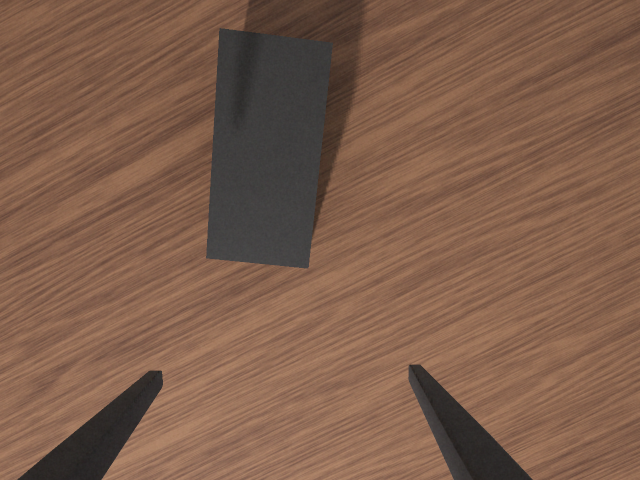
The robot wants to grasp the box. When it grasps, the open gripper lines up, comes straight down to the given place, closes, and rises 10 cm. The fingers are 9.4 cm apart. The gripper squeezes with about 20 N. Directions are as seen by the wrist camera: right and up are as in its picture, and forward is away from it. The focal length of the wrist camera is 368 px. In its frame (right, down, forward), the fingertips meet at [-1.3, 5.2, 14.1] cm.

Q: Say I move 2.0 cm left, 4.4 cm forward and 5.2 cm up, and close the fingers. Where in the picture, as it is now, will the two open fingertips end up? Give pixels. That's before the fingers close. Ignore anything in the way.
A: [161, 240] and [348, 237]

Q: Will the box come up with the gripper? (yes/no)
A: yes
